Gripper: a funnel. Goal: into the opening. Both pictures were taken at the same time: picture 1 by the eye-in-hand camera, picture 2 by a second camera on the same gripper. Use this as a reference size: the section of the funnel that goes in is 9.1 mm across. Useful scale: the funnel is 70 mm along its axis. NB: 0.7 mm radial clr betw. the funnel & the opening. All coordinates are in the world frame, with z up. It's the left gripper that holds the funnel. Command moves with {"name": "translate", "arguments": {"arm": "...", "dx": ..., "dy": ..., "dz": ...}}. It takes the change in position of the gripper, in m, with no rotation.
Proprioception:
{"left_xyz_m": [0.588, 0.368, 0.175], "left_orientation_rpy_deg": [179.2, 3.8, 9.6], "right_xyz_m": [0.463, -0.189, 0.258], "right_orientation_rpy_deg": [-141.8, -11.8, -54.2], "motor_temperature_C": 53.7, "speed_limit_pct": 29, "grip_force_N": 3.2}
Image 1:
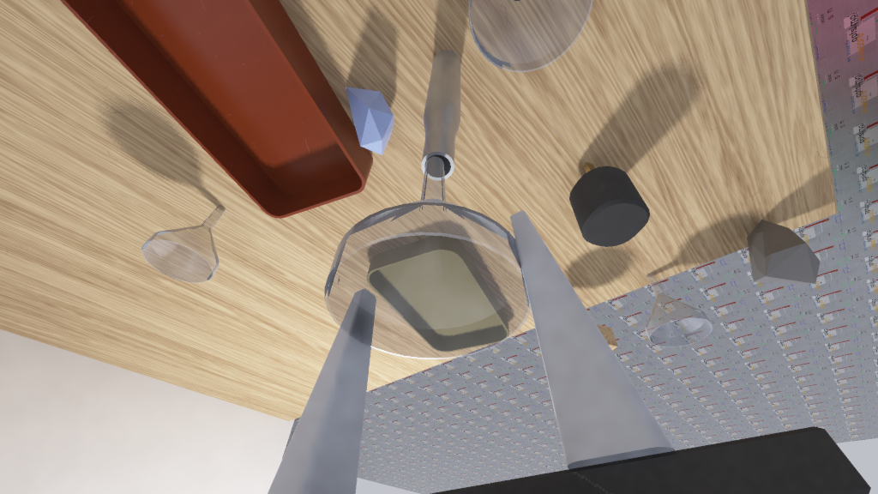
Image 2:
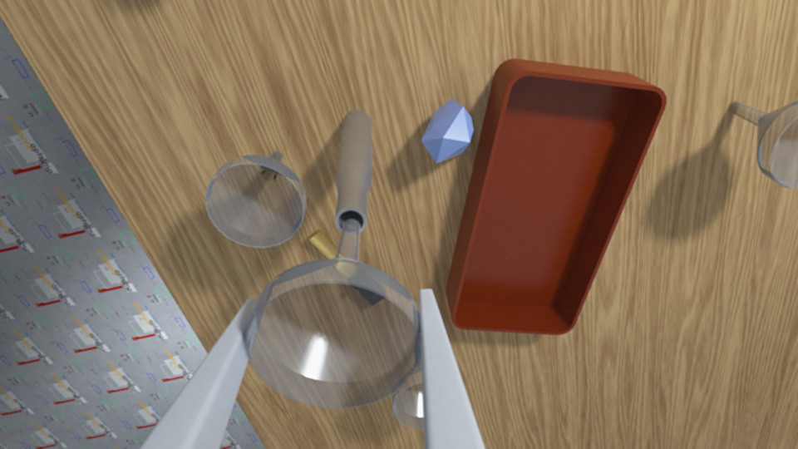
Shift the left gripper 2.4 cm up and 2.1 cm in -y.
{"name": "translate", "arguments": {"arm": "left", "dx": 0.000, "dy": -0.021, "dz": 0.024}}
